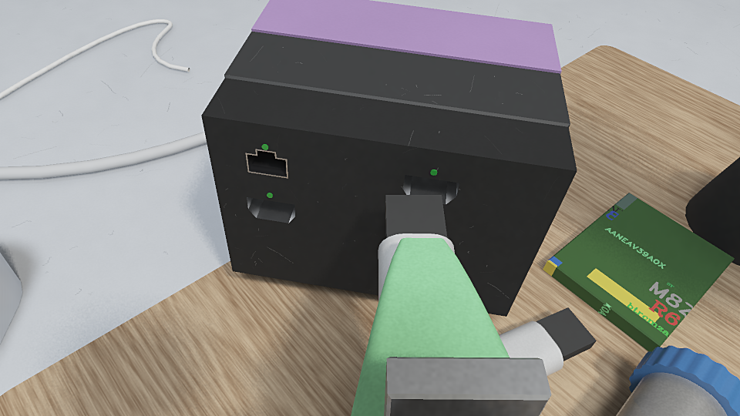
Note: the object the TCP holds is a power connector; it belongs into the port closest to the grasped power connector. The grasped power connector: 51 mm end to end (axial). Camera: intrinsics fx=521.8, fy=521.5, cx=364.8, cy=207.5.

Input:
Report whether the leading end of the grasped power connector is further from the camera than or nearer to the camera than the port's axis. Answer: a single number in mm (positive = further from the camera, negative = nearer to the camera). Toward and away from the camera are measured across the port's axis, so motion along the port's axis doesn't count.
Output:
-0.3
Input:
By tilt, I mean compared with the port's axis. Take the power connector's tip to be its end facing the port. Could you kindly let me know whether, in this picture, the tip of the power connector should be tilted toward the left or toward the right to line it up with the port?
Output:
The tip should be tilted toward the right.
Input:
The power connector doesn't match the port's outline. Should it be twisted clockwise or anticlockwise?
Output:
clockwise
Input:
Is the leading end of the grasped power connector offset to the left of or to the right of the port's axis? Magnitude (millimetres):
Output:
Left, 4.6 mm
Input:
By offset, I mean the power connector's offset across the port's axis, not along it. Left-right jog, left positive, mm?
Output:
-4.6 mm
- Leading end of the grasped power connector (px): [412, 205]
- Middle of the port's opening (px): [429, 190]
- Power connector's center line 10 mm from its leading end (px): [414, 231]
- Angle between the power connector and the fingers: 0 degrees
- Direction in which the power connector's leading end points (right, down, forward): [0.01, -0.72, 0.70]
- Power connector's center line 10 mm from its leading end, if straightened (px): [409, 230]
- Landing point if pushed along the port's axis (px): [414, 188]
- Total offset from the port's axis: 4.6 mm
